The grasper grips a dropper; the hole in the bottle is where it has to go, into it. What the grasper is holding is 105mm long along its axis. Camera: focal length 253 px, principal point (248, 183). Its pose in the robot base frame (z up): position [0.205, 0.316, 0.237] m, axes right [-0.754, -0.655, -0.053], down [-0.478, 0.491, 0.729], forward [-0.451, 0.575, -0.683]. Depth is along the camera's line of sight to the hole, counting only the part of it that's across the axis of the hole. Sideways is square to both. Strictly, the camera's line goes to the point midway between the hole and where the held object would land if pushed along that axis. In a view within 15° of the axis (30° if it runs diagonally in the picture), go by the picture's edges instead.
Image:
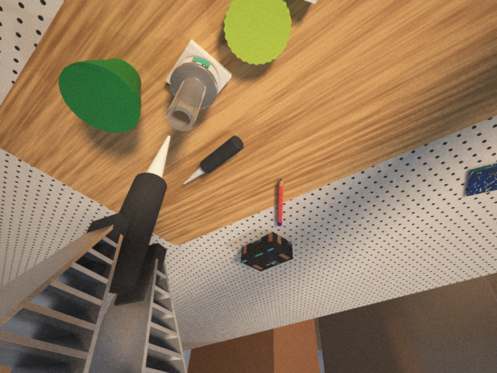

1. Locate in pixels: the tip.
(168, 136)
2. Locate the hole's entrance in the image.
(180, 119)
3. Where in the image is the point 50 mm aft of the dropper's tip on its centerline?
(149, 188)
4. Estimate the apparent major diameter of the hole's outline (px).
20 px
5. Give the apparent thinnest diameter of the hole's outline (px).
15 px
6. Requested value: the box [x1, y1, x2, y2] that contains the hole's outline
[170, 110, 190, 127]
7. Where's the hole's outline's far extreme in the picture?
(177, 126)
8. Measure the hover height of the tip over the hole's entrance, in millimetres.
19.6 mm
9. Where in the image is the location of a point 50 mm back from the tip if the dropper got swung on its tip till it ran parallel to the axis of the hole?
(145, 190)
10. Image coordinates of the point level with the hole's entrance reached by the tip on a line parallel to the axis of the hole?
(175, 121)
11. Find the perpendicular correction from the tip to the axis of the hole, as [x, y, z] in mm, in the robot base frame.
[-1.7, -3.9, 0.0]
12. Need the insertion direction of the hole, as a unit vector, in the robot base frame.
[0.00, 0.00, -1.00]
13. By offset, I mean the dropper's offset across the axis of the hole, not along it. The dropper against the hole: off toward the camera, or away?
away
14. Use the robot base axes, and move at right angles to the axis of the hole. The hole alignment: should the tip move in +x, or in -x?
-x
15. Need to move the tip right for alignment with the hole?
Yes
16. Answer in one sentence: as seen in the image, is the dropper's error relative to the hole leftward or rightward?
Its error is leftward.
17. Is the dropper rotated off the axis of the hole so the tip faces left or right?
Left
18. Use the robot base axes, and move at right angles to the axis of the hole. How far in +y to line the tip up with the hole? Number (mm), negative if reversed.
-3.9
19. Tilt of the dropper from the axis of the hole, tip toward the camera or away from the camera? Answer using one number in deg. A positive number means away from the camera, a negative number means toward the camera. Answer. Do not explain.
3
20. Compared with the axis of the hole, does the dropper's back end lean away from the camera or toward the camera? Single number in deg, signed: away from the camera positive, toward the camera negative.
-3
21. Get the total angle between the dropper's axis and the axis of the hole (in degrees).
3 degrees
